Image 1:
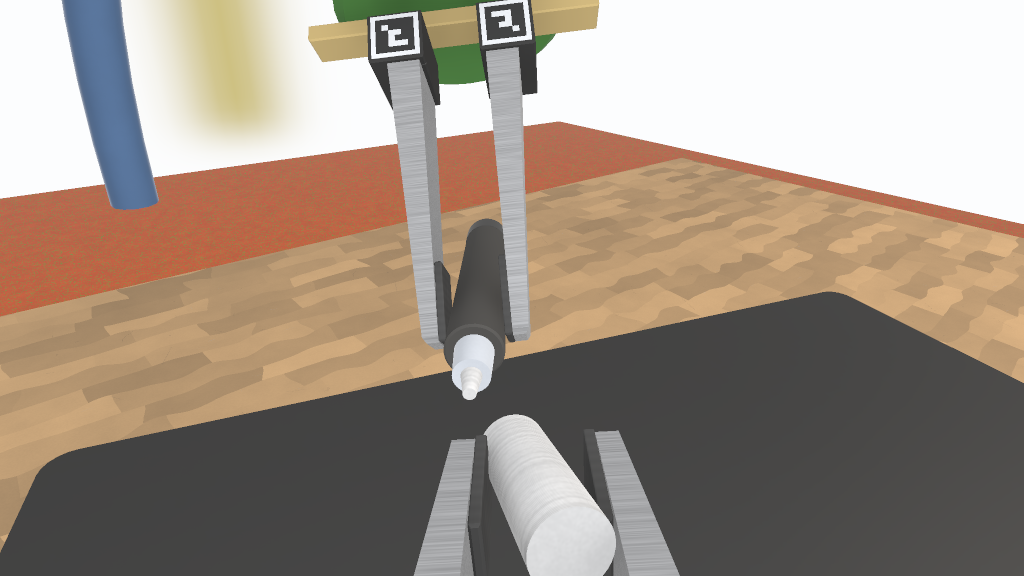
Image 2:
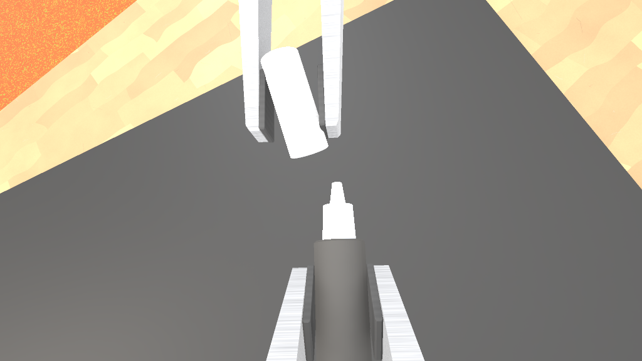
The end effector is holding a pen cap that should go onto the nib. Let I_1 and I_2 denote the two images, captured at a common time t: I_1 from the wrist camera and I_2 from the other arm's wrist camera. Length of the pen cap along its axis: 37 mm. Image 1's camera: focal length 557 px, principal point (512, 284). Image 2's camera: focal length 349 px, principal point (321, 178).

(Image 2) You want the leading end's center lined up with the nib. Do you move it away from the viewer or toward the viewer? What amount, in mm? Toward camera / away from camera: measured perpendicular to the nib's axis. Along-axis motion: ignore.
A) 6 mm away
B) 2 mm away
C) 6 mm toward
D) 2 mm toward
C
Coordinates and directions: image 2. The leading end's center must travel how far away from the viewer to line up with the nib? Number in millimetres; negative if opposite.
-6
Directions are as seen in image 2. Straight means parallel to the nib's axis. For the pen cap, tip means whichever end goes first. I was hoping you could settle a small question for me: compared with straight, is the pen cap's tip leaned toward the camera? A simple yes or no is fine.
No
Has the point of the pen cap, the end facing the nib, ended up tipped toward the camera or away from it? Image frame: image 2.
Away from it
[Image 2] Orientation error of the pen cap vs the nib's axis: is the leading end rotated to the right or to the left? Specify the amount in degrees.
Right, 15.8°
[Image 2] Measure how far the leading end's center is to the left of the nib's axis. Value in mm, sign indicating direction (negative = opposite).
9
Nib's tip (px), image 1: (469, 394)
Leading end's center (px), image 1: (512, 445)
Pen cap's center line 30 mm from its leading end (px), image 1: (557, 525)
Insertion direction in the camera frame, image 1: [0.00, -0.40, 0.92]
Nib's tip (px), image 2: (336, 183)
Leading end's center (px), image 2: (309, 152)
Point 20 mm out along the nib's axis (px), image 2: (334, 127)
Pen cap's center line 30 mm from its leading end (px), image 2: (284, 73)
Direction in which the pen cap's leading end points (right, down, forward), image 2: [0.30, 0.95, -0.05]
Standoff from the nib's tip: 13 mm
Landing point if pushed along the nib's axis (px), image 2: (310, 187)
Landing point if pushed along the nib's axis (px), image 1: (512, 408)
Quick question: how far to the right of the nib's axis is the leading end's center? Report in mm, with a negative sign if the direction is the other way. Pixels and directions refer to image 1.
10
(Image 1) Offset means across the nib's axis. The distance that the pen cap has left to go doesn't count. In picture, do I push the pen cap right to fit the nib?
No
